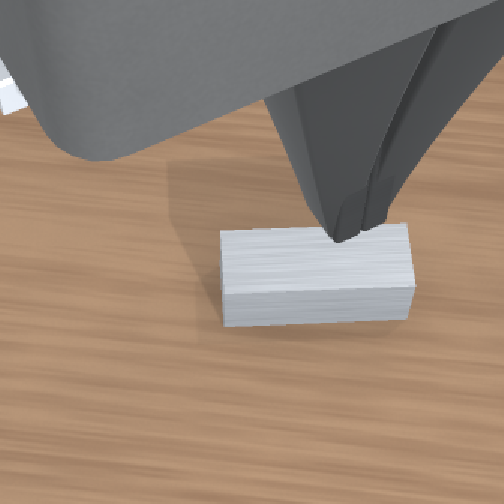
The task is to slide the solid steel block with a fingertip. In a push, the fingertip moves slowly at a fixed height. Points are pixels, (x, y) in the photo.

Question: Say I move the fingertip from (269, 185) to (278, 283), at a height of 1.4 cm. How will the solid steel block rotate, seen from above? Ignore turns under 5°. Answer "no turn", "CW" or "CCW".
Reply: CCW
